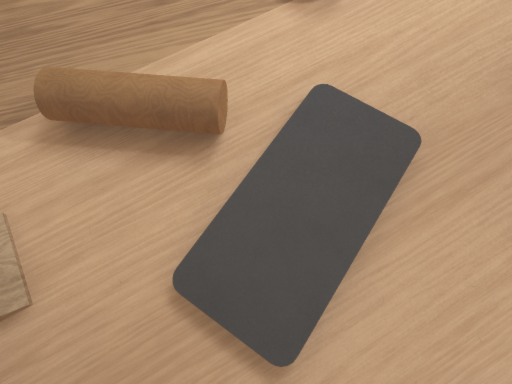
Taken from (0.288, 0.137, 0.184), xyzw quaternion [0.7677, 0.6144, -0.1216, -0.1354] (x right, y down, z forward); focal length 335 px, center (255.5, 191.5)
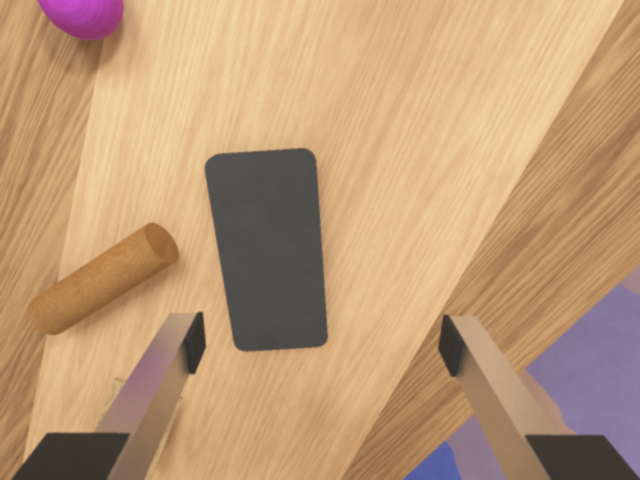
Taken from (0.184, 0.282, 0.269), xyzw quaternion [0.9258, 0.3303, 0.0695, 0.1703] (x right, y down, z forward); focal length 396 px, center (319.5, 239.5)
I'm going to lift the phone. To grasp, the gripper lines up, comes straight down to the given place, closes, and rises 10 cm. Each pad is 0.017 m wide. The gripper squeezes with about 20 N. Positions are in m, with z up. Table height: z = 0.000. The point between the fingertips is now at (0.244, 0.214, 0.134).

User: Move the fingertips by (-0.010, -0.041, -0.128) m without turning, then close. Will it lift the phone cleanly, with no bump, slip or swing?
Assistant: Yes

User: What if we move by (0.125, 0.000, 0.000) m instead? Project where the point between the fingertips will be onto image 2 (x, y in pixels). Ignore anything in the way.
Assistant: (525, 470)

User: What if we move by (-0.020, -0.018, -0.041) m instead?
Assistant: (268, 286)
